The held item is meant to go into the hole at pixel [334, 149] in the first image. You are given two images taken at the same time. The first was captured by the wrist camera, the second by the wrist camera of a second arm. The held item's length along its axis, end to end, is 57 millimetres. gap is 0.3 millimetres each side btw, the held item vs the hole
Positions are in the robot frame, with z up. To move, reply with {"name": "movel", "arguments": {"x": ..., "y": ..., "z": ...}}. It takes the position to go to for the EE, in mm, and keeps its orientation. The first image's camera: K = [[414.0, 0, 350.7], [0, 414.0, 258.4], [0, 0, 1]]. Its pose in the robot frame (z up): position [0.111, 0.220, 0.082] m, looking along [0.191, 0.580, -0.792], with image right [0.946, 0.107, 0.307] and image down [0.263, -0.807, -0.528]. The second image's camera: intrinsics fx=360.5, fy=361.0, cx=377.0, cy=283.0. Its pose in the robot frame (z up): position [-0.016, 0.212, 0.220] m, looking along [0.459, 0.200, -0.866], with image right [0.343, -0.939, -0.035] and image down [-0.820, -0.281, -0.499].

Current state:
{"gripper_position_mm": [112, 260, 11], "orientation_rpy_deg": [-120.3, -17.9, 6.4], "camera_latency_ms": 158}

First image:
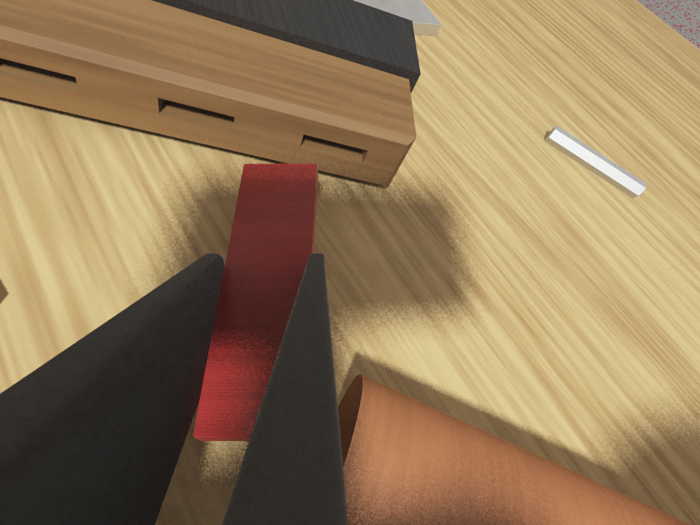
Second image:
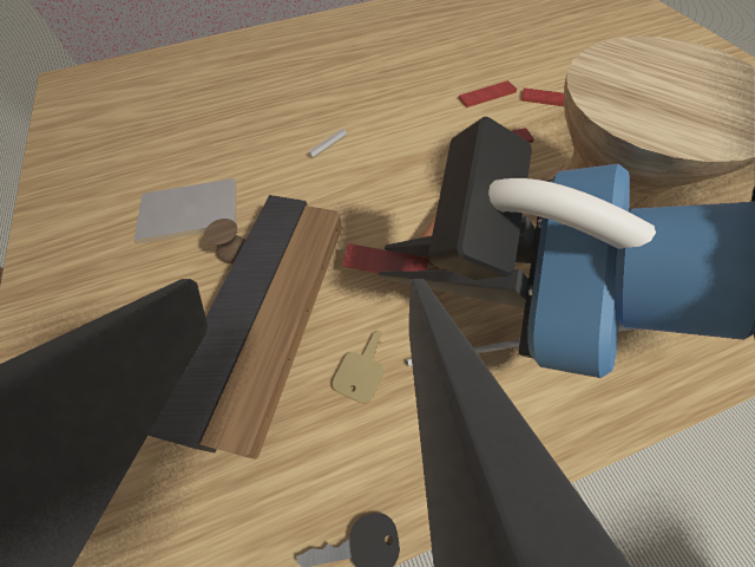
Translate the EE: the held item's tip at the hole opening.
{"name": "movel", "arguments": {"x": 123, "y": 274, "z": 9}}
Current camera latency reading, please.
158 ms
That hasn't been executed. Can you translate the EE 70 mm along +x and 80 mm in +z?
{"name": "movel", "arguments": {"x": 182, "y": 260, "z": 91}}
